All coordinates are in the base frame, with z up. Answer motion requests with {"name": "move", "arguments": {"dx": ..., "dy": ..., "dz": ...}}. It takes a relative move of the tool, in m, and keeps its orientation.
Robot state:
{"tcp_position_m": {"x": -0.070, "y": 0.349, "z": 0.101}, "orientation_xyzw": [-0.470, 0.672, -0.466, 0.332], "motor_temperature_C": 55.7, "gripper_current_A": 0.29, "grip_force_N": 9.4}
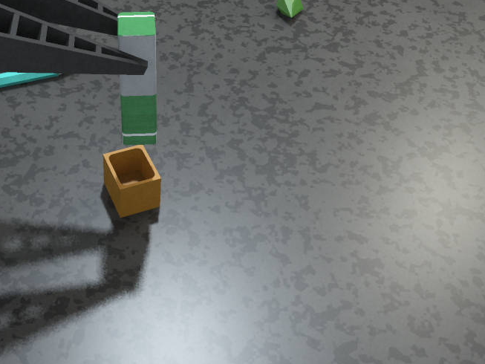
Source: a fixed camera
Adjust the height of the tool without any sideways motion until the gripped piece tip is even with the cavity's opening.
{"name": "move", "arguments": {"dx": 0.000, "dy": 0.000, "dz": -0.026}}
